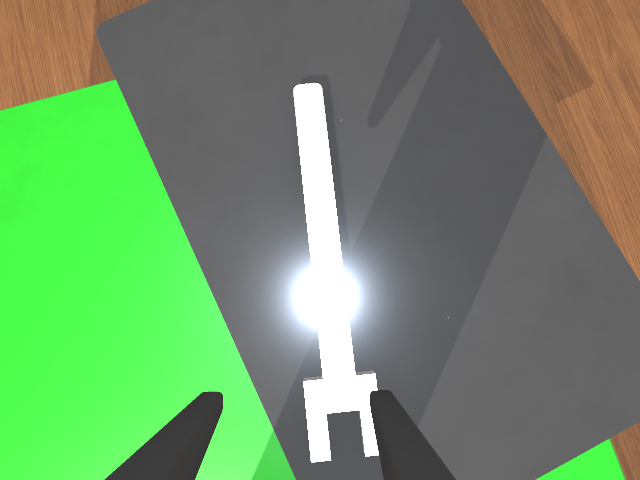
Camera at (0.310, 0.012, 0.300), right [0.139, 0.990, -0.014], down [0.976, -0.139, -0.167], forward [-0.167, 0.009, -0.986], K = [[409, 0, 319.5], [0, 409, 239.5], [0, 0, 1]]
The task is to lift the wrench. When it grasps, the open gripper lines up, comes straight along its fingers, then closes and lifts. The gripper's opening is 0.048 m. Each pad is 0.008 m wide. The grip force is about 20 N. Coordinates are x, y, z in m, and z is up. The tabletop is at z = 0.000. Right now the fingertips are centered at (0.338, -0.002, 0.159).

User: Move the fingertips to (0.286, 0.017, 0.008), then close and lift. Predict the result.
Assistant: It's held firmly, and lifts cleanly.
